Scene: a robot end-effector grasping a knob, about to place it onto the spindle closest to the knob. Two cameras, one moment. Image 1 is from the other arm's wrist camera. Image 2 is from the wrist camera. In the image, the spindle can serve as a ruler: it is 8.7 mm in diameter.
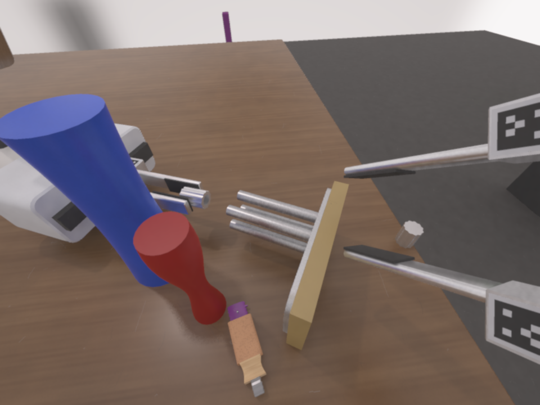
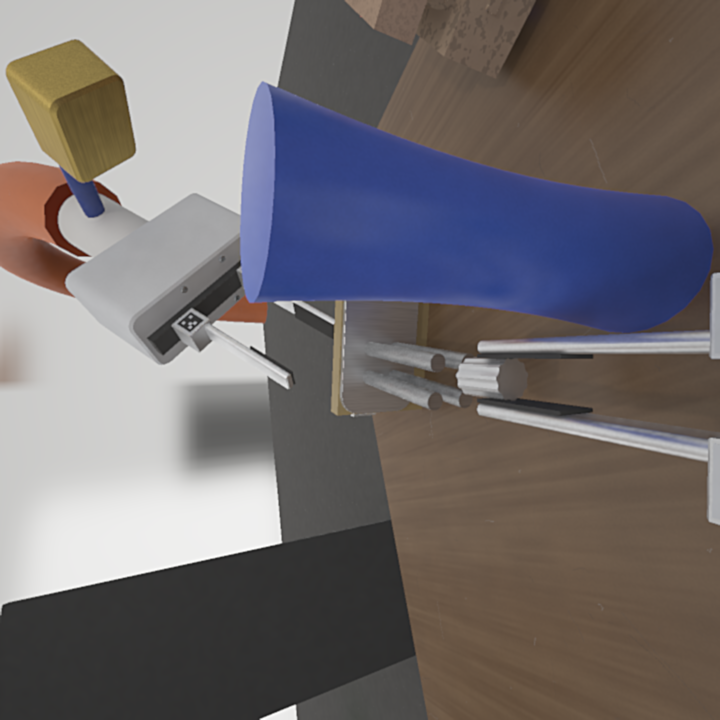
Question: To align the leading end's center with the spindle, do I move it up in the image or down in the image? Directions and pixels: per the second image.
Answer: up
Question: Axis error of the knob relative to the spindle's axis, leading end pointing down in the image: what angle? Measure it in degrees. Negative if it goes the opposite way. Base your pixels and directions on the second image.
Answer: +6
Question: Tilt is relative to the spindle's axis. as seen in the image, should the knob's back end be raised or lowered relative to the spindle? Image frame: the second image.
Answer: it should be lowered.
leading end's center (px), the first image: [206, 199]
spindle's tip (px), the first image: [228, 209]
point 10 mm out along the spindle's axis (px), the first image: [218, 206]
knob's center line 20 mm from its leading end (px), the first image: [185, 195]
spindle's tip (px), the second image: [438, 362]
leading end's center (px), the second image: [471, 376]
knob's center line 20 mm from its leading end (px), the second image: [511, 379]
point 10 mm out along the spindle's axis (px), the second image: [452, 365]
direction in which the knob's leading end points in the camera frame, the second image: [-0.43, -0.01, 0.90]
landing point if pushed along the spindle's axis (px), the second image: [437, 368]
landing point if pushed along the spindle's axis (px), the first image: [230, 207]
